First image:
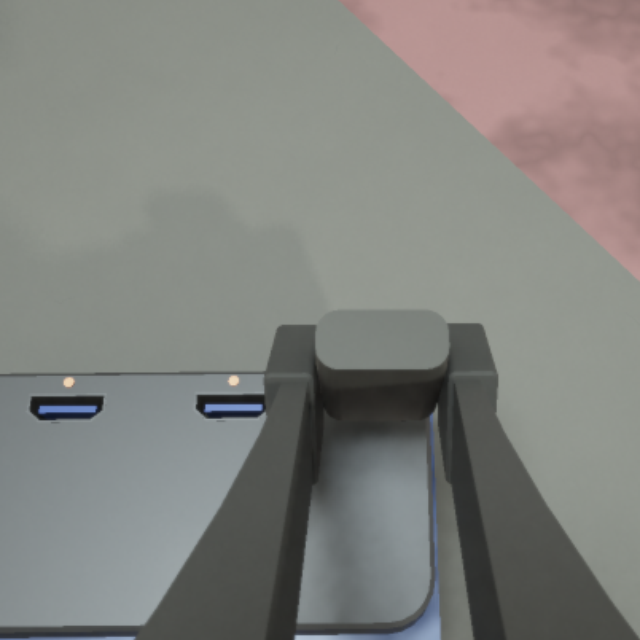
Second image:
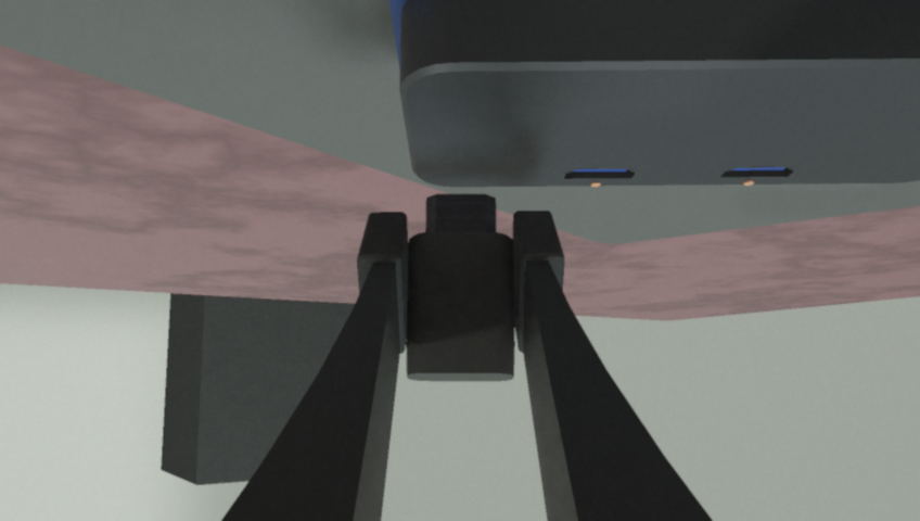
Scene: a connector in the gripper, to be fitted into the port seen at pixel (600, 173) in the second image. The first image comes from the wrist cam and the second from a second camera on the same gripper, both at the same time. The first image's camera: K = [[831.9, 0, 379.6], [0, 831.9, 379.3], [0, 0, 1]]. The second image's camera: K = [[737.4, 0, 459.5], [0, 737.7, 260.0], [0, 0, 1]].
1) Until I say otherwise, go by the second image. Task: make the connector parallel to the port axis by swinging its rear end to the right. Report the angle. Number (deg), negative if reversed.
1

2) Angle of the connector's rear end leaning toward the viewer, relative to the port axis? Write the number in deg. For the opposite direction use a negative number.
2

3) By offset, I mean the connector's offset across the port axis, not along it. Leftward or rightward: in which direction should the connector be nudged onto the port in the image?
Rightward

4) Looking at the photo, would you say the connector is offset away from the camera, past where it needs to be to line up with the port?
No

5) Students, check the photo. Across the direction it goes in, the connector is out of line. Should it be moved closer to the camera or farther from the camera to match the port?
Farther

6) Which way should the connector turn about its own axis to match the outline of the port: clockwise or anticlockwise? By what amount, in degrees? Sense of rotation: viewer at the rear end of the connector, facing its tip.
0°
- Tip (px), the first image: (379, 409)
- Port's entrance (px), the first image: (232, 406)
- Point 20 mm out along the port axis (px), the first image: (213, 368)
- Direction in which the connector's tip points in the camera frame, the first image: [-0.01, 0.32, 0.95]
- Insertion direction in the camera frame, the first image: [0.00, 0.36, 0.93]
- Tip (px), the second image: (461, 197)
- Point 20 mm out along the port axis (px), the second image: (606, 266)
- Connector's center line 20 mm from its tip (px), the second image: (460, 293)
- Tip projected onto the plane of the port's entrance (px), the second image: (460, 169)
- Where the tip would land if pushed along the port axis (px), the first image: (379, 420)
